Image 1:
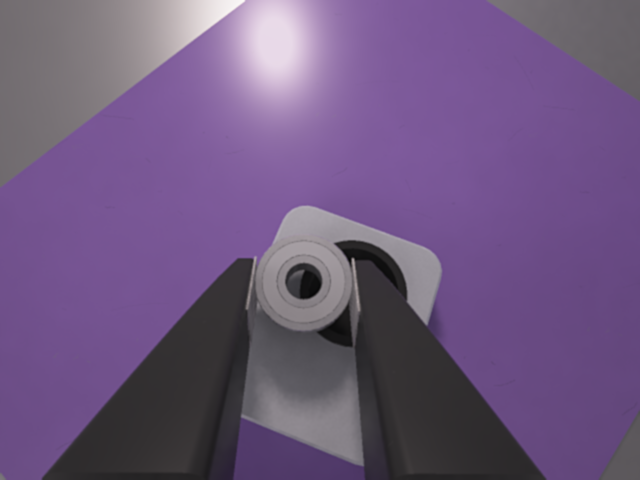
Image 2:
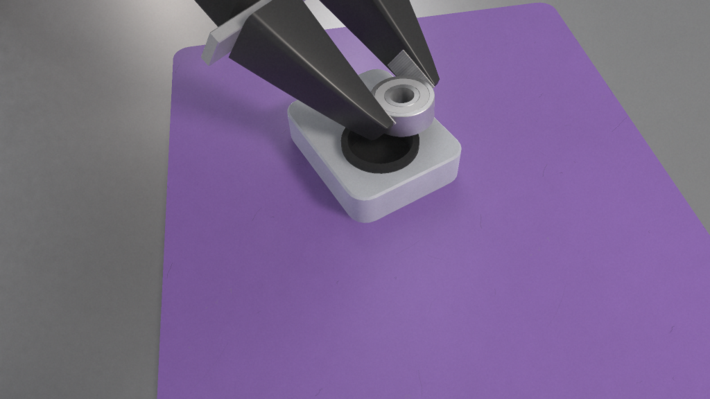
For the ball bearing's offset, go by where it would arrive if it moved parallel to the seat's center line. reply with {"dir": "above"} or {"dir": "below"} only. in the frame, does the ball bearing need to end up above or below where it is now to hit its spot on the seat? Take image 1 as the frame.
{"dir": "below"}
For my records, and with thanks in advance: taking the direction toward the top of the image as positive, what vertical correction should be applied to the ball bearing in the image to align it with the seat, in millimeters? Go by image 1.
-0.6 mm
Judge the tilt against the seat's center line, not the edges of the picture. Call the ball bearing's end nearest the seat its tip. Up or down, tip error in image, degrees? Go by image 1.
Up 4°
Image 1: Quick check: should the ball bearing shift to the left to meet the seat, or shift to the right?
It should shift to the right.
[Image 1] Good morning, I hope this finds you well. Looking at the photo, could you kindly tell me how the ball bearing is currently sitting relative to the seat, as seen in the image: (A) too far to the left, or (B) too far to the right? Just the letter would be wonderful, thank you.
A
